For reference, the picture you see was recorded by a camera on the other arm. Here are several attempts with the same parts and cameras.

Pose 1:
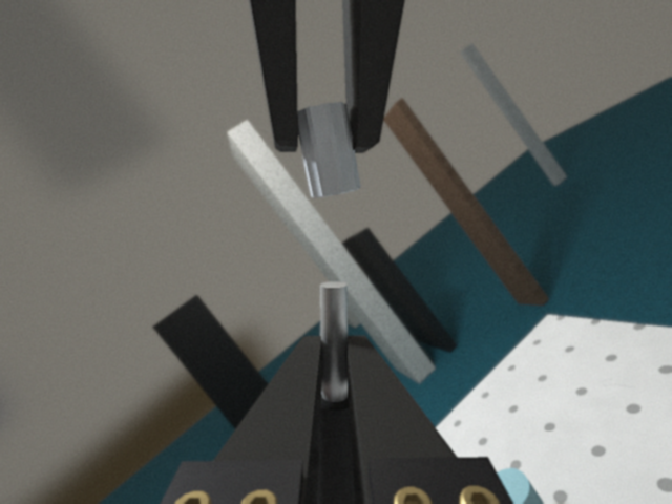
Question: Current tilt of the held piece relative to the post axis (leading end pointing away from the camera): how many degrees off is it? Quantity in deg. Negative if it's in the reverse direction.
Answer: 7

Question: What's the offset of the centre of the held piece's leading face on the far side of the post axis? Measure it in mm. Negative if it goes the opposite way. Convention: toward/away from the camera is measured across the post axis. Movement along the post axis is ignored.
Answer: -5.0

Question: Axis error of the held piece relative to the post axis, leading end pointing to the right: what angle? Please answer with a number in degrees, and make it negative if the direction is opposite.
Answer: 10
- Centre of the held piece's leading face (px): (335,192)
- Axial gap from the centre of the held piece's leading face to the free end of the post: 28.4 mm

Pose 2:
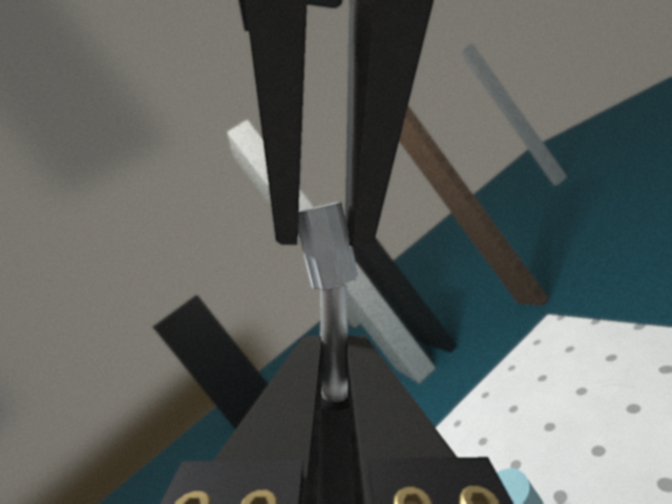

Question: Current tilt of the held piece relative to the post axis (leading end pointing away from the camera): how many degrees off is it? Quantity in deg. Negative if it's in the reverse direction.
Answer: 2

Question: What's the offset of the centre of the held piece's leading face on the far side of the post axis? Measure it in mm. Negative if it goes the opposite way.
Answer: -2.7

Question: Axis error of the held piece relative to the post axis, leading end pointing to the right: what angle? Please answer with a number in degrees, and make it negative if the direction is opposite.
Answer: 13
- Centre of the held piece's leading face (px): (334,281)
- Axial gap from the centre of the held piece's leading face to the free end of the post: 1.7 mm

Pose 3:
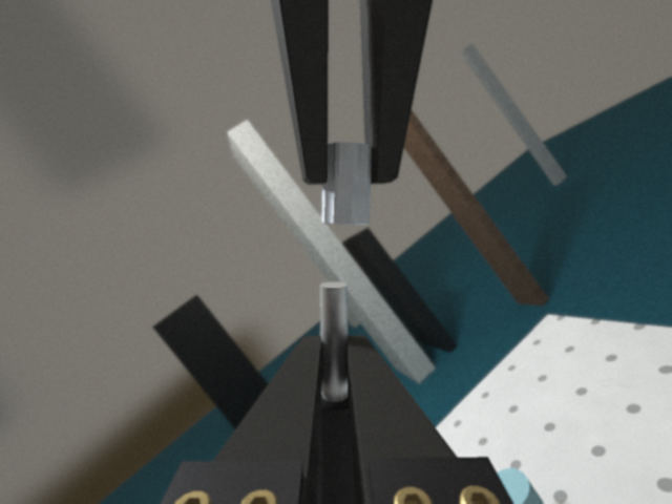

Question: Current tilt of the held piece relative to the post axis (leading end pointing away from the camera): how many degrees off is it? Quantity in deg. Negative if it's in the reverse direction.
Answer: 0

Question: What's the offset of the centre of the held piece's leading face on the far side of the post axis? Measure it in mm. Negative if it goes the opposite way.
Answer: 0.9

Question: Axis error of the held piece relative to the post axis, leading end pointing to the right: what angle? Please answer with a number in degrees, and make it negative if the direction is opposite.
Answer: -2
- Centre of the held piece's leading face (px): (345,223)
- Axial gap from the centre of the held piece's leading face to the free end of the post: 19.2 mm

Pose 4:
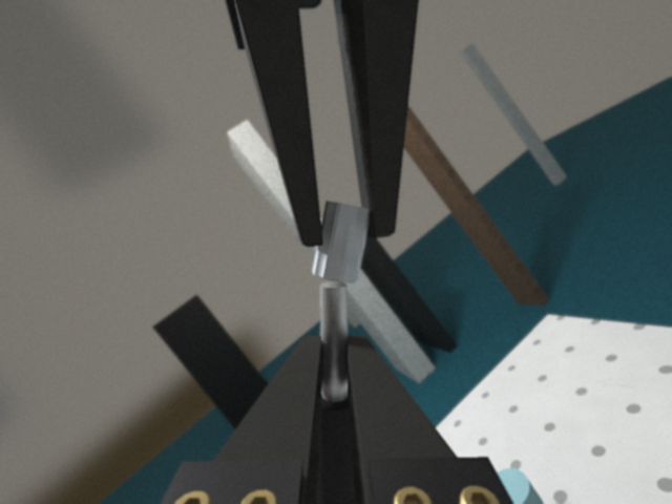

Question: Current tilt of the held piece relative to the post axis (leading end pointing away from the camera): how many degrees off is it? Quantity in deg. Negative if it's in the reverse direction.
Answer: -2

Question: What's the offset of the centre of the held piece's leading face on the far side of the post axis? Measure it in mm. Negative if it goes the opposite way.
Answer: 1.9

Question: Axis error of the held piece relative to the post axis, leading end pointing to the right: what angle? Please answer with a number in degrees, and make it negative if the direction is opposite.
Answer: -12
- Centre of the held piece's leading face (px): (334,277)
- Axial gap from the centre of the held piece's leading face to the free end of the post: 2.1 mm

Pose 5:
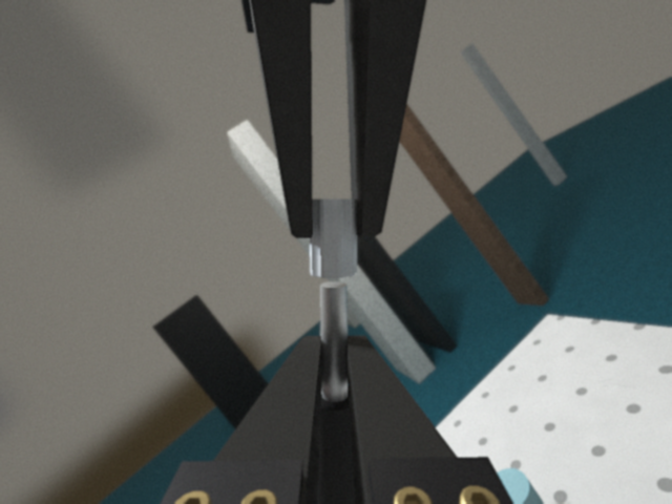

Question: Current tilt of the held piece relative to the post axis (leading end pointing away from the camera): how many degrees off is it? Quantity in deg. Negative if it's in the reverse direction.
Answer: 0

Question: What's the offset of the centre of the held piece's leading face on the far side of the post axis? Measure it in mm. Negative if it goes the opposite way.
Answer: 0.0

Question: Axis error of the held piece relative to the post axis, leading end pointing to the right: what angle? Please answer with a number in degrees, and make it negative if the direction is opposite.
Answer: 0
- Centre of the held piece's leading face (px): (333,273)
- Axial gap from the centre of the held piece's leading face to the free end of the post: 3.5 mm

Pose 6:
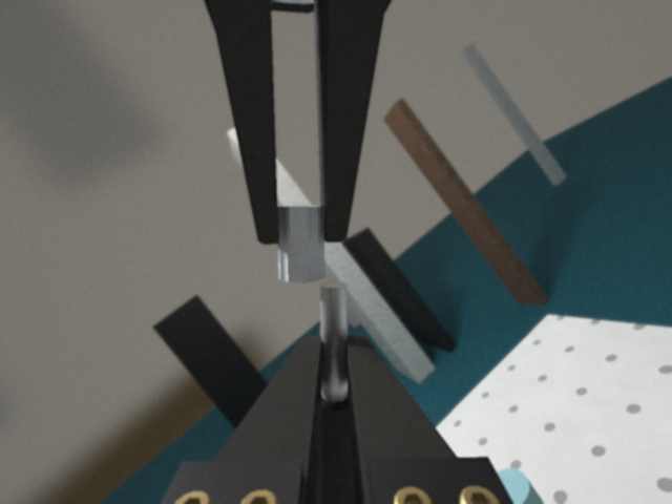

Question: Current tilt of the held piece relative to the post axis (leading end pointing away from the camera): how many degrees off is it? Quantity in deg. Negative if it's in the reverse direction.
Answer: 0

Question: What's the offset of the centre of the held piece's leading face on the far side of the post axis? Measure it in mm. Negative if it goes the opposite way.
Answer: 4.0

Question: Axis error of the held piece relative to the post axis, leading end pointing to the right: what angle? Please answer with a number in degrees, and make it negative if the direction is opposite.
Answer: 0
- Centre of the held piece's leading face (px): (302,278)
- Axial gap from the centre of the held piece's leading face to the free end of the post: 1.5 mm

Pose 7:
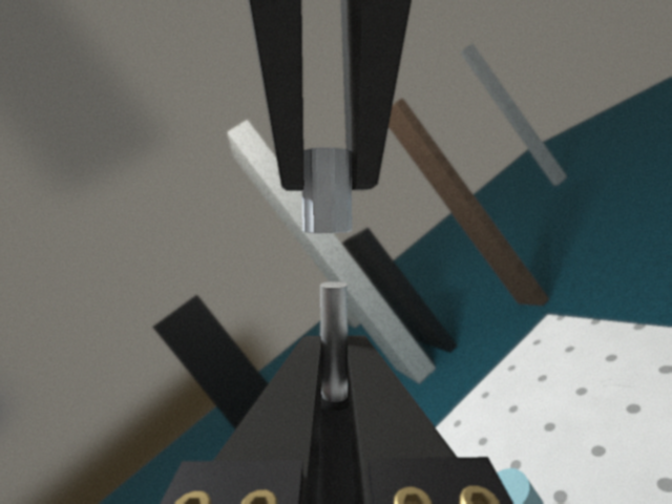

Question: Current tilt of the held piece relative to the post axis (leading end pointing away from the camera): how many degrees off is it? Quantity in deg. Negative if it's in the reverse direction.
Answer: 0

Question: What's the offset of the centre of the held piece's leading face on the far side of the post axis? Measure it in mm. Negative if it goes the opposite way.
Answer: -3.8

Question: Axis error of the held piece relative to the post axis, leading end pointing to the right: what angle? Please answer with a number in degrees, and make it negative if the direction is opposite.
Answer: 0
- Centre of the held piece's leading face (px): (327,231)
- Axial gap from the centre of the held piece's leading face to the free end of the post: 17.1 mm

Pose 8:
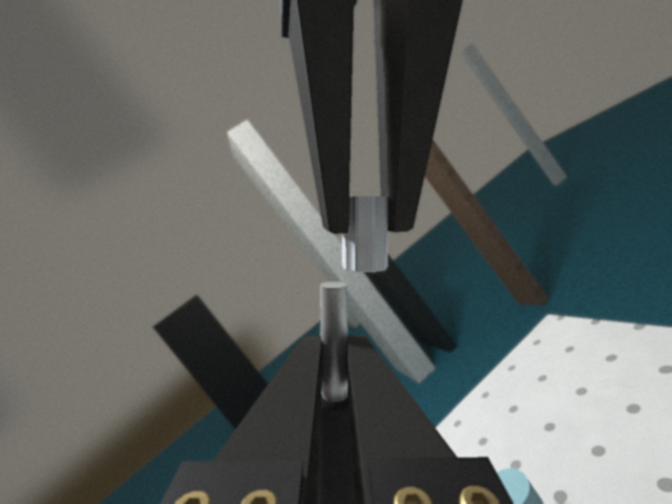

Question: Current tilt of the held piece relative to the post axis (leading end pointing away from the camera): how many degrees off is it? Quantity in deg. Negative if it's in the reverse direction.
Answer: 0

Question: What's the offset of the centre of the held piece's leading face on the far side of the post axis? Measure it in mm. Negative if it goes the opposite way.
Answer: 5.7

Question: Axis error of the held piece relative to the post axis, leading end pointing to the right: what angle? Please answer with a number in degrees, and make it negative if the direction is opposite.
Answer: 0
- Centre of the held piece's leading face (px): (364,268)
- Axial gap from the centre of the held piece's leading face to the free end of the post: 4.2 mm
